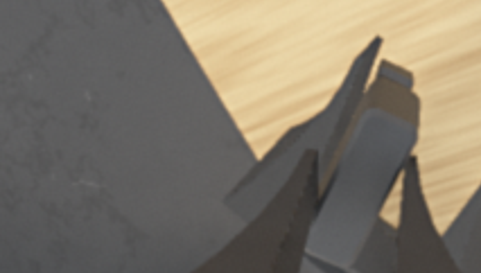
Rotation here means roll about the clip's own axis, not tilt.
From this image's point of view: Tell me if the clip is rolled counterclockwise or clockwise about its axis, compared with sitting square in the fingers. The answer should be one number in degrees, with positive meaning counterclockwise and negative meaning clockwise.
-24

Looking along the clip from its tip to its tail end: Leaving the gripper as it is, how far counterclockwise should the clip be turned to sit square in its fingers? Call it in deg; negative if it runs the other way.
-24

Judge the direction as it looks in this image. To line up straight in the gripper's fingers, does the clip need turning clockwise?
no
